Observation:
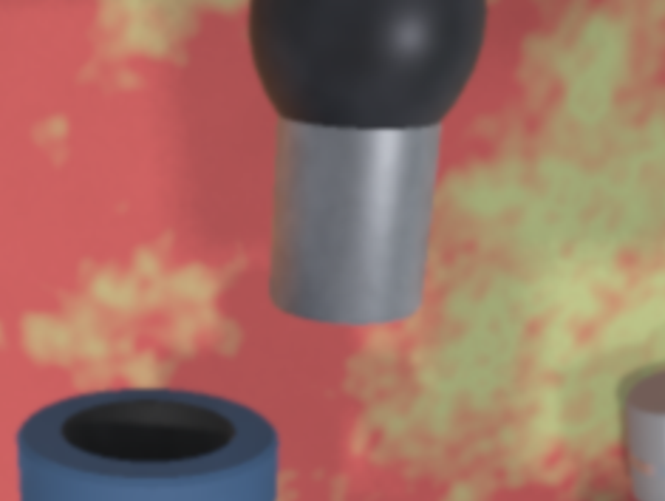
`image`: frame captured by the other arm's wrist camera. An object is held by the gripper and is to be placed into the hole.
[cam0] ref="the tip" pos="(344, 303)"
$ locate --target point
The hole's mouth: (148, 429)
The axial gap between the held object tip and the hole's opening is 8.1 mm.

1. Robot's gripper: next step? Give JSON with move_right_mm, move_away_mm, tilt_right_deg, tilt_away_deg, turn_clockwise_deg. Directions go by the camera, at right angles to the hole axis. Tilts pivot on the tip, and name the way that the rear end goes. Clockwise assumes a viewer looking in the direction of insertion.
{"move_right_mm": -12.3, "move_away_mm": -1.9, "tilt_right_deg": 0, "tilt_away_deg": 0, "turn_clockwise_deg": 0}
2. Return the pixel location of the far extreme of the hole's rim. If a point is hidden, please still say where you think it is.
(154, 400)
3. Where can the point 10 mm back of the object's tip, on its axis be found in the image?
(357, 134)
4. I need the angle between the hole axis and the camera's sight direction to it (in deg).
69
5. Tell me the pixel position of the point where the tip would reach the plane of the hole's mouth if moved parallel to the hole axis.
(335, 426)
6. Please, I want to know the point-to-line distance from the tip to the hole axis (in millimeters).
12.4
